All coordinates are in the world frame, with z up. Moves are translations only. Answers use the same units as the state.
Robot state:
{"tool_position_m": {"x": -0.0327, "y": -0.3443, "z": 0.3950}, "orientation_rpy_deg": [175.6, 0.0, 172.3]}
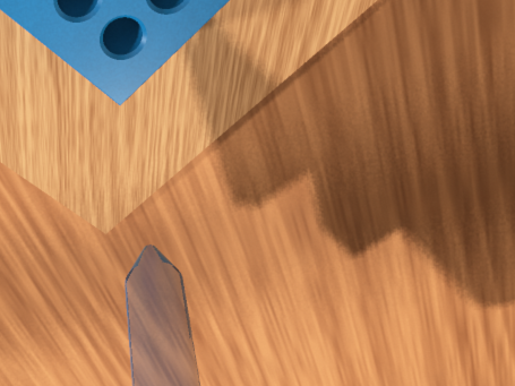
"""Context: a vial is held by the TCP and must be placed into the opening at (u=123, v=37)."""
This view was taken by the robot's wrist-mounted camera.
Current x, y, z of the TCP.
{"x": -0.0327, "y": -0.3443, "z": 0.3950}

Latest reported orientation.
[175.6, 0.0, 172.3]

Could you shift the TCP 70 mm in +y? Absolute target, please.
{"x": -0.0327, "y": -0.2743, "z": 0.3950}

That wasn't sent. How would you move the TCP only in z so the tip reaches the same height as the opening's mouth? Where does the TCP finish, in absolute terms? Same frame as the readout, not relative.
{"x": -0.0327, "y": -0.3443, "z": 0.3141}
